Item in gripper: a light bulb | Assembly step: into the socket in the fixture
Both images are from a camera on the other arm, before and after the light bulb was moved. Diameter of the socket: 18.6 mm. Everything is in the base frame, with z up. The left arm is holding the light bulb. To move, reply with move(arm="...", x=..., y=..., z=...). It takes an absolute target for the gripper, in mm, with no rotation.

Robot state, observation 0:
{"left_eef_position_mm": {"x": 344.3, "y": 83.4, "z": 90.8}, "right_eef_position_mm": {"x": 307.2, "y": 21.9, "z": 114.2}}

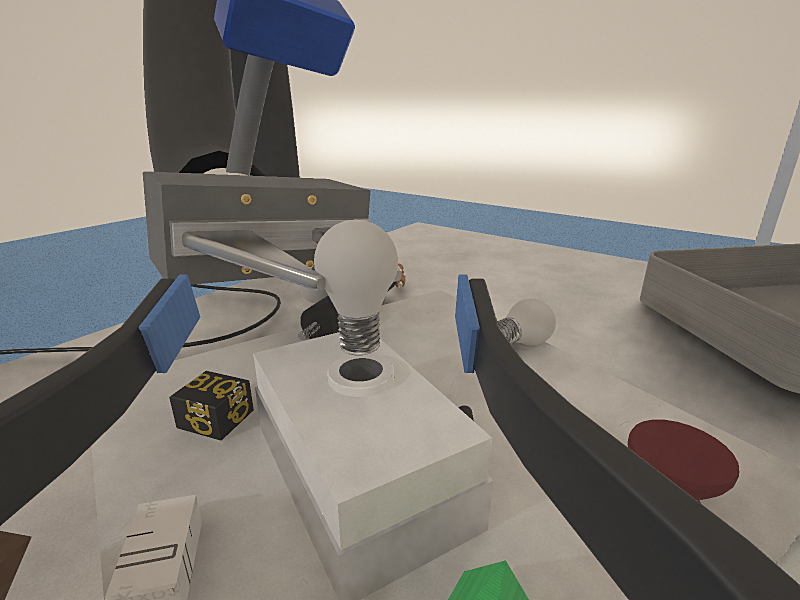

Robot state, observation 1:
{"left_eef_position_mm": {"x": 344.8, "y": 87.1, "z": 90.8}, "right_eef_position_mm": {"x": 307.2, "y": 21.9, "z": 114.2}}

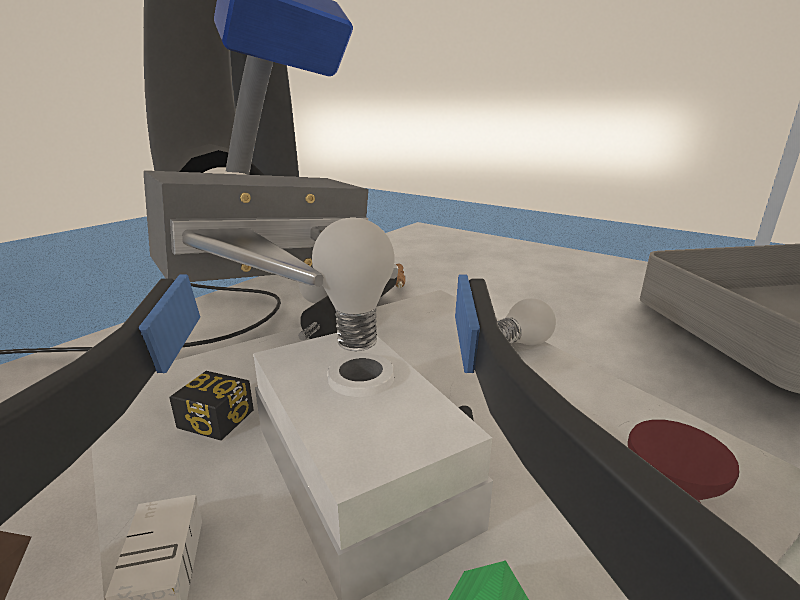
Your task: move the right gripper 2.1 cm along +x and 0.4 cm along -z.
move(arm="right", x=328.2, y=21.9, z=110.2)
